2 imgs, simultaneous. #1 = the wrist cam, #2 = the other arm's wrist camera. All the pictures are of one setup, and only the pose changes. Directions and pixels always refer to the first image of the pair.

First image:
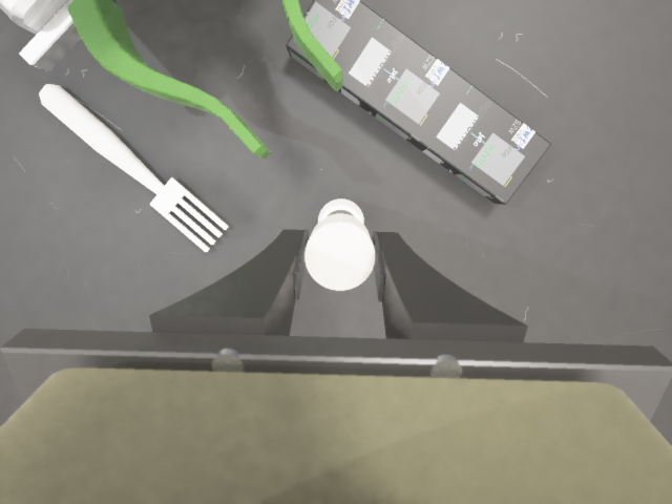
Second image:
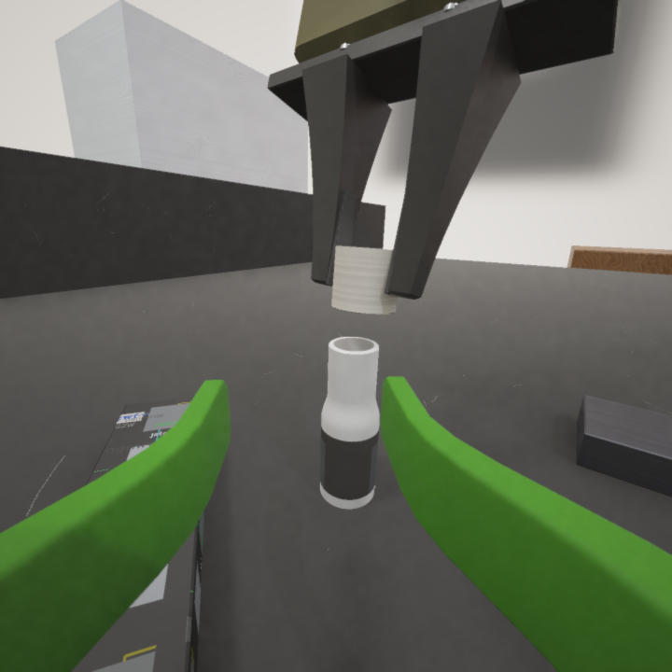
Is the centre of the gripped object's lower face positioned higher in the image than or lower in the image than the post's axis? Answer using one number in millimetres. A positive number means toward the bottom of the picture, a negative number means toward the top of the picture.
4.7
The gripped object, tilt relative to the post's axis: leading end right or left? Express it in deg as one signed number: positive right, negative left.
-0.1
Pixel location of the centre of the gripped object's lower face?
(340, 243)
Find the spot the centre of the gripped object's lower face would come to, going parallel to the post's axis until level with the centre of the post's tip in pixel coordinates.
(340, 239)

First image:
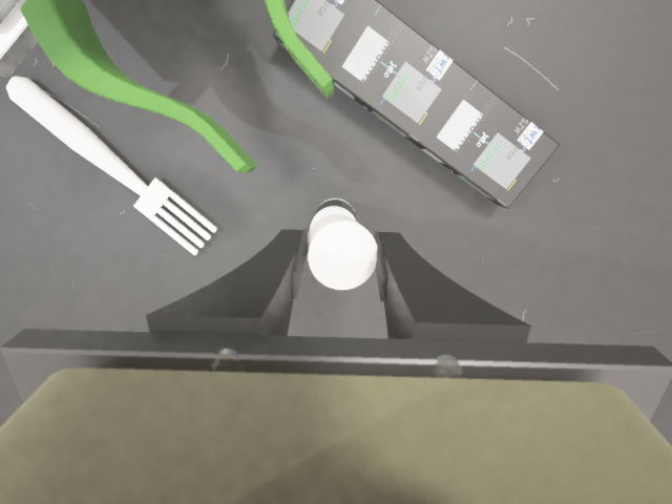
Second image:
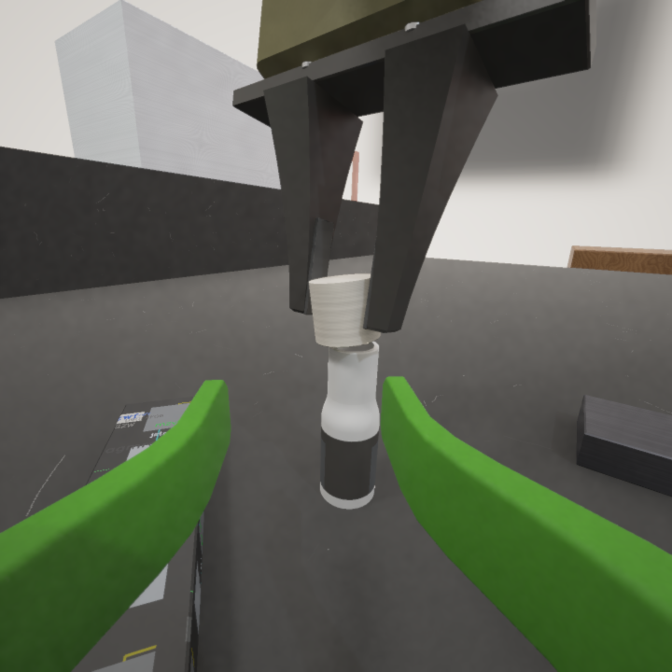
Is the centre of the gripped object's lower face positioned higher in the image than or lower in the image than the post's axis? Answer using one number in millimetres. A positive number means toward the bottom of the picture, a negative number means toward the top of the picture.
-1.6
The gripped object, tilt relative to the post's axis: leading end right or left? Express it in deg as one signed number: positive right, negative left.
-7.4
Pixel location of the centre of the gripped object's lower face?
(336, 244)
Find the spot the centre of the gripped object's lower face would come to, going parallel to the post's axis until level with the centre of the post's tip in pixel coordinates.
(336, 242)

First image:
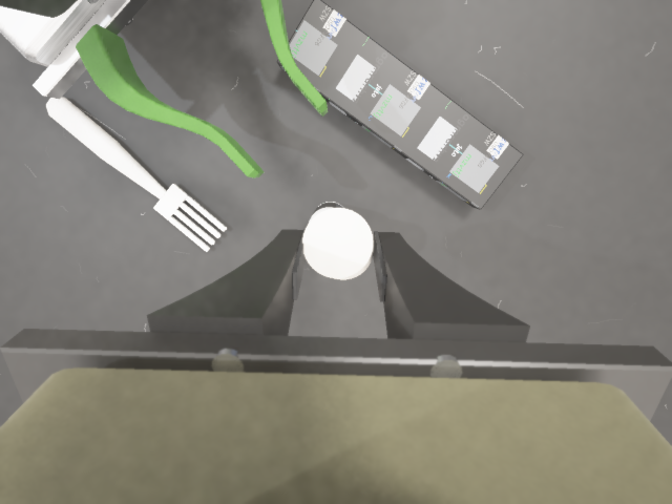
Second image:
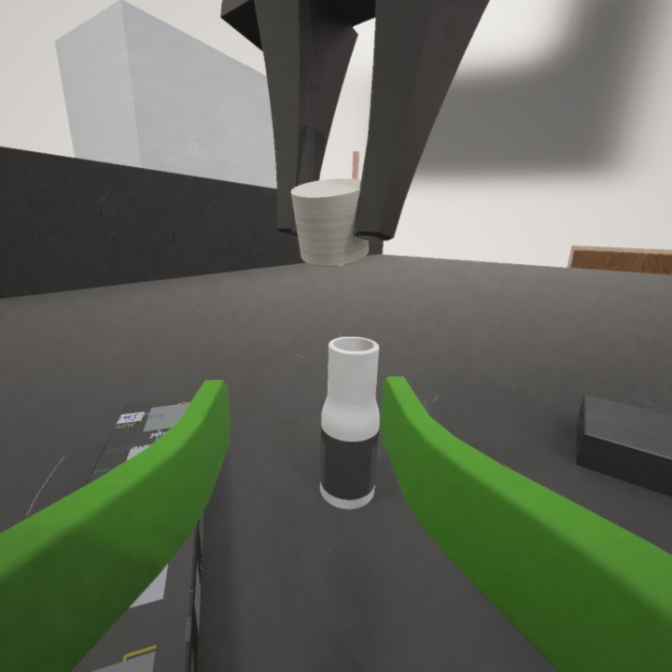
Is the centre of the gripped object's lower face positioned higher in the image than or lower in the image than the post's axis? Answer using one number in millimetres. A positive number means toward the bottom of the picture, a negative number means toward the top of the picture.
-2.6
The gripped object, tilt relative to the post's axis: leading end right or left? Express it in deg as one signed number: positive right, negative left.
5.2
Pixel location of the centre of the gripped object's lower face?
(343, 249)
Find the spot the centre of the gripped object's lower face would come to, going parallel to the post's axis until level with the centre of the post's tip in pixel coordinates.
(343, 233)

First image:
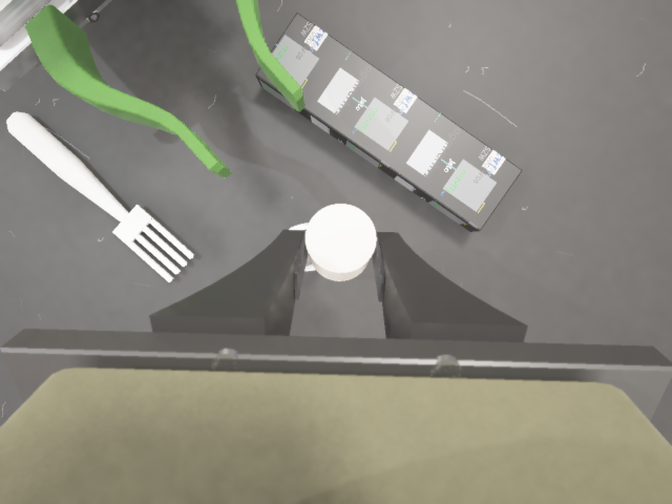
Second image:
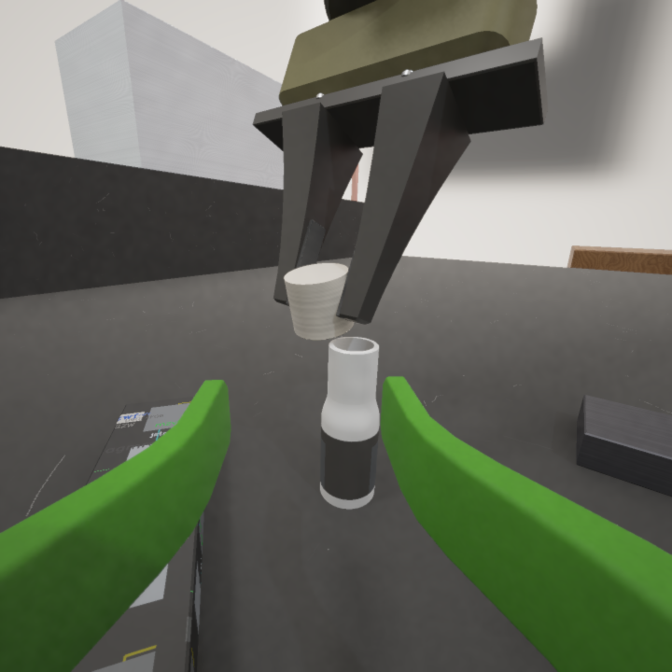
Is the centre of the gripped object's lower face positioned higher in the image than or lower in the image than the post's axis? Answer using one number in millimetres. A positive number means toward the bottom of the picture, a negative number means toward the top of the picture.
0.9
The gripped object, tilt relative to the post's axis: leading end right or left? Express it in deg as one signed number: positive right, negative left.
-0.8
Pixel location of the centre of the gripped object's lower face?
(339, 251)
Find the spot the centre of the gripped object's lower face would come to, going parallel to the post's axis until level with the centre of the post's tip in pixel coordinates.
(339, 250)
